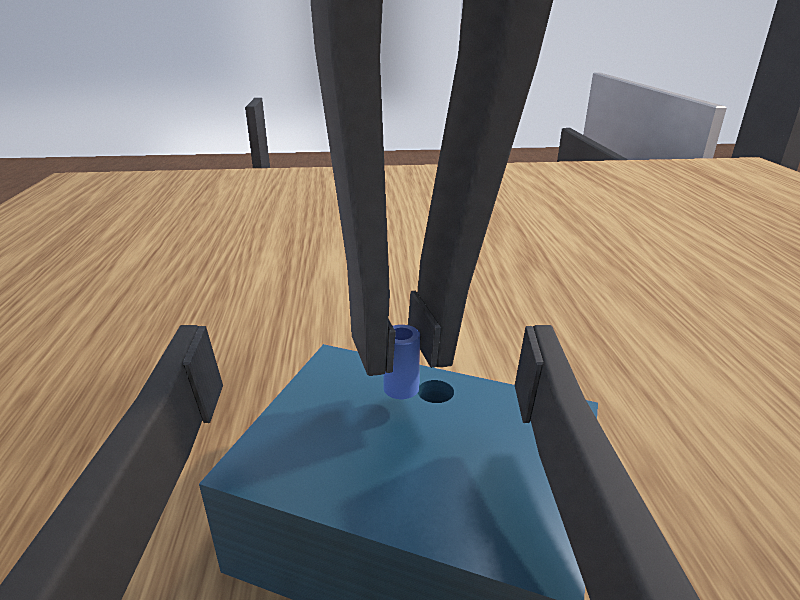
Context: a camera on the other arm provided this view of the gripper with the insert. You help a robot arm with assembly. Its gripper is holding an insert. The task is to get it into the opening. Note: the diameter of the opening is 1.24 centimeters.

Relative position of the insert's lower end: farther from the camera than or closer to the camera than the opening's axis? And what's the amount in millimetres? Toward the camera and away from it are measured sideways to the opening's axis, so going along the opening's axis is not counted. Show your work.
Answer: Tip at (401, 387), opening at (435, 391)
Gap along the axis ≈ 7.7 mm
Pushed straight in, it lands at (401, 407)
Its miss has a component of 16.9 px closer to the camera
Scale that way ≈ 1.95 px/mm
Offset = 16.9 / 1.95 = 8.7 mm
So: closer, 8.7 mm

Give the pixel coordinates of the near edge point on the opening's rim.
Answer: (435, 403)

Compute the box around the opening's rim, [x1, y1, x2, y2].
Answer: [417, 380, 454, 403]

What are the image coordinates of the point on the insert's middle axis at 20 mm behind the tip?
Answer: (401, 333)
